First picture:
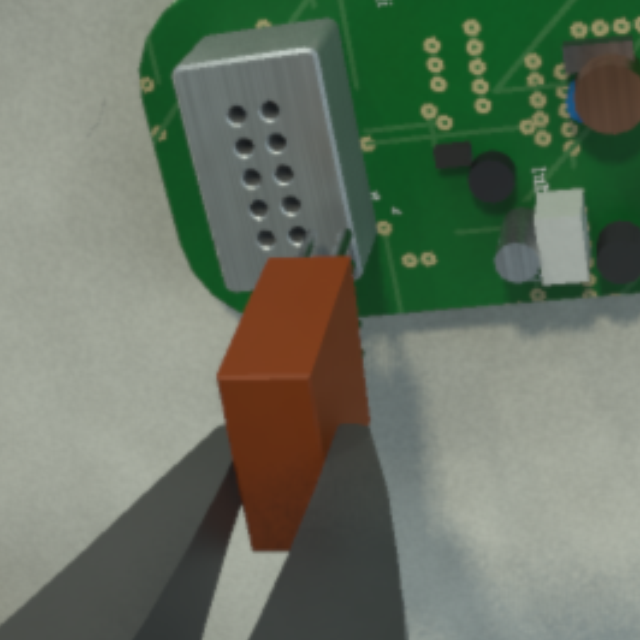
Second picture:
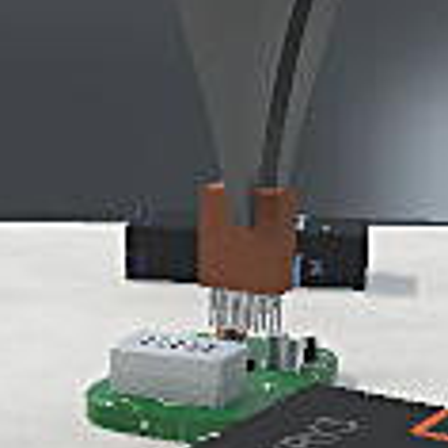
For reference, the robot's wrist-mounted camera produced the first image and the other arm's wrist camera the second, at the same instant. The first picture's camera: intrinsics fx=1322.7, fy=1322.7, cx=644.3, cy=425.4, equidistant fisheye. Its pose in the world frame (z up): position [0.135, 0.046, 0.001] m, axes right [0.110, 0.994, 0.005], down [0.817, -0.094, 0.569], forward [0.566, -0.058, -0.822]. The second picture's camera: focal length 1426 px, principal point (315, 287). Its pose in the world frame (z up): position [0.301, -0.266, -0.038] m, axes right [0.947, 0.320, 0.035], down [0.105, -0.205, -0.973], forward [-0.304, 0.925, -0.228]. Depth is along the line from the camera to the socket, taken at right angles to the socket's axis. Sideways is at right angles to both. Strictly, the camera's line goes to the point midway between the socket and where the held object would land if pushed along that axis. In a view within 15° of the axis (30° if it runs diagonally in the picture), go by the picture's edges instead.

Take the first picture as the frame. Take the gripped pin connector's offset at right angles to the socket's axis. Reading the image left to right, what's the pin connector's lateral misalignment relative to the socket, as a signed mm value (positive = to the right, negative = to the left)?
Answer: +11.7 mm

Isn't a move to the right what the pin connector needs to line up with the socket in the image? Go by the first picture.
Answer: No

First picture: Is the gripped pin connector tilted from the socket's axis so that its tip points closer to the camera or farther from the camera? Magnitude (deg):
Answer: 1° farther

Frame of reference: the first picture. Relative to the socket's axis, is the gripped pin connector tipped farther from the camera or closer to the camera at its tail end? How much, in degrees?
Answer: 1° closer

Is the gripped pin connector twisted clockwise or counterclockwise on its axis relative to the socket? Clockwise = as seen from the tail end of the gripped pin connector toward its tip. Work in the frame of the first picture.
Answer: Clockwise

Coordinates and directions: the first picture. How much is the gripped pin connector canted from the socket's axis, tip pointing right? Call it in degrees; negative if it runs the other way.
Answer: -1

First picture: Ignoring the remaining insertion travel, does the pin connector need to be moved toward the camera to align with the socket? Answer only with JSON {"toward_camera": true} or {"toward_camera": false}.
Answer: {"toward_camera": true}

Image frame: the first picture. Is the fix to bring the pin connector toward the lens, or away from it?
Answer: Toward the lens, 7.1 mm.
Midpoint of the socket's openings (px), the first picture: (267, 176)
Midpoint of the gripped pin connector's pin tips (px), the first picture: (336, 295)
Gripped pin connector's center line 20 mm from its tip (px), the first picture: (300, 403)
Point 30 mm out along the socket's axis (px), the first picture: (181, 326)
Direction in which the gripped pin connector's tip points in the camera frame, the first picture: [-0.03, -0.57, 0.82]
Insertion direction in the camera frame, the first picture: [-0.01, -0.57, 0.82]
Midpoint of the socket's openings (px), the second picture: (179, 344)
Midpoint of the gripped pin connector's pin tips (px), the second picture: (244, 330)
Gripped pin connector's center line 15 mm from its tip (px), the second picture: (246, 260)
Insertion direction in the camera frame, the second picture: [-0.03, 0.97, 0.23]
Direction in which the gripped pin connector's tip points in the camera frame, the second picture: [-0.04, 0.98, 0.20]
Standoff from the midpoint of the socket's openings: 3.4 mm
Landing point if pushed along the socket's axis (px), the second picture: (243, 345)
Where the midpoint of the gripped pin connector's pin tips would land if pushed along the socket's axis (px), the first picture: (342, 279)

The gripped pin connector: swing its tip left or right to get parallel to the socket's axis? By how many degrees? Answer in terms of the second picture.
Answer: 1° right
